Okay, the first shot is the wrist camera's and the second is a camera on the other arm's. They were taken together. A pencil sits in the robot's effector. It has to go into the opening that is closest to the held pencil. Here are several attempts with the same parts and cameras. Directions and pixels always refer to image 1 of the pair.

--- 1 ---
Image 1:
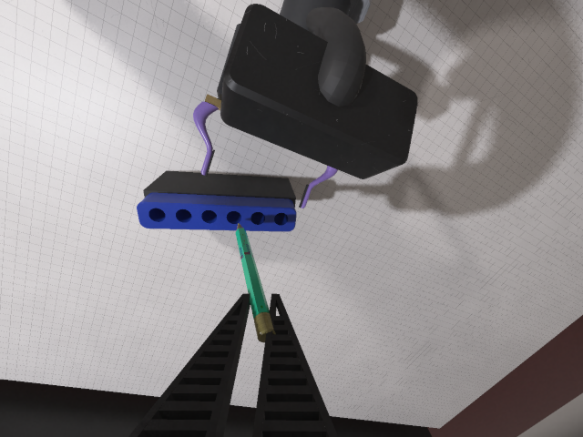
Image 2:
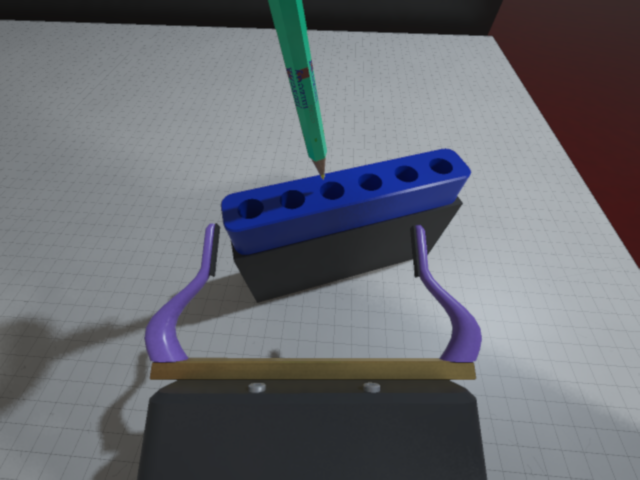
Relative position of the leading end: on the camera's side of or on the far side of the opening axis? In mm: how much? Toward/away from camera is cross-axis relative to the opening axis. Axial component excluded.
Far side, 1.1 mm
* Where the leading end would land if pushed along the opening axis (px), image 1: (239, 219)

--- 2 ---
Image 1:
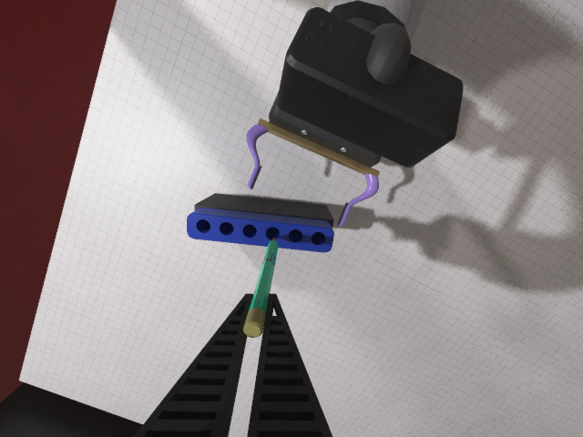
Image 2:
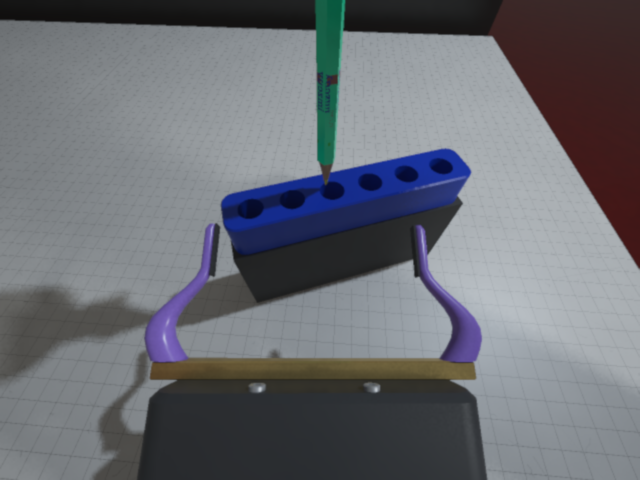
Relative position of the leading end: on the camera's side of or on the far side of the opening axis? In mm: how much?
Far side, 2.6 mm
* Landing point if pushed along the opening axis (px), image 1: (275, 236)
